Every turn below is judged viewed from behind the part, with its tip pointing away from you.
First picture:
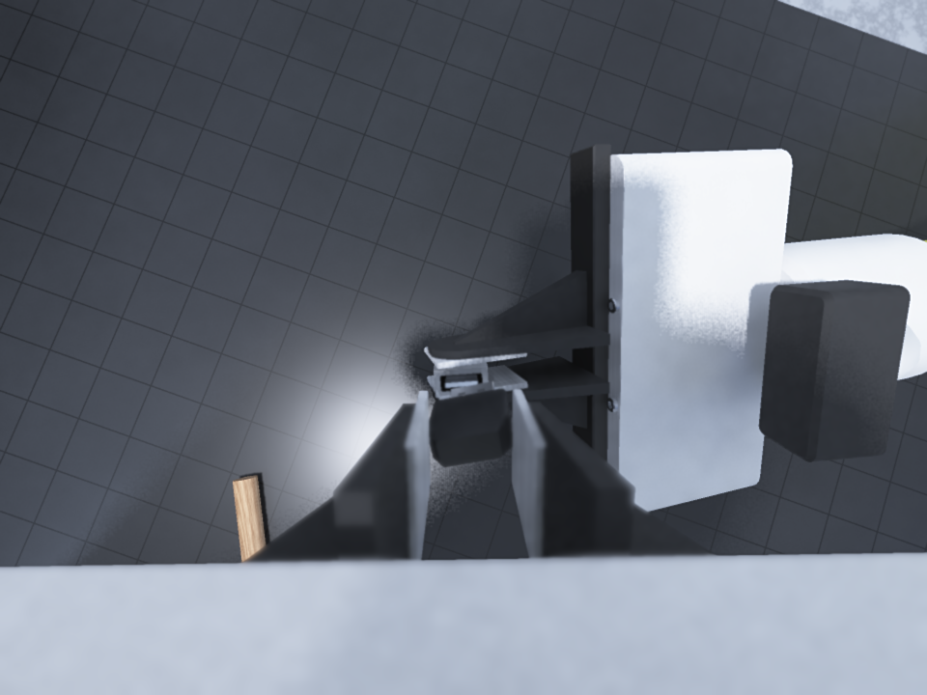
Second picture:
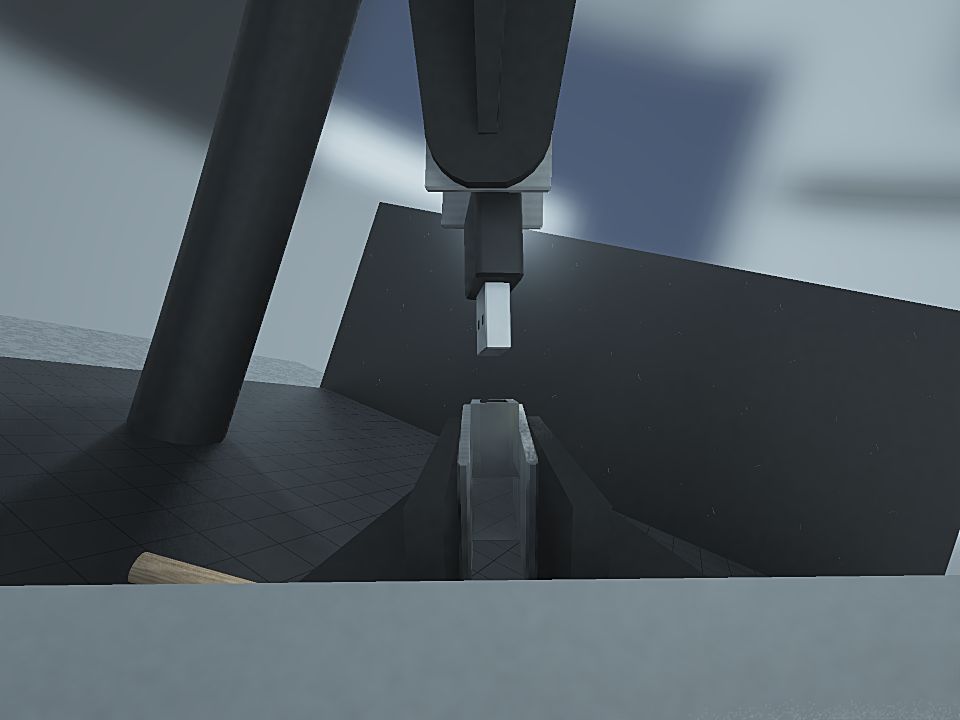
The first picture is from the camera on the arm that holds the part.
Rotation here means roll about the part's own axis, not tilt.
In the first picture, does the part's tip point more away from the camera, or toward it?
Away

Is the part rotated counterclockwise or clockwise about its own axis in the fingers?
Counterclockwise
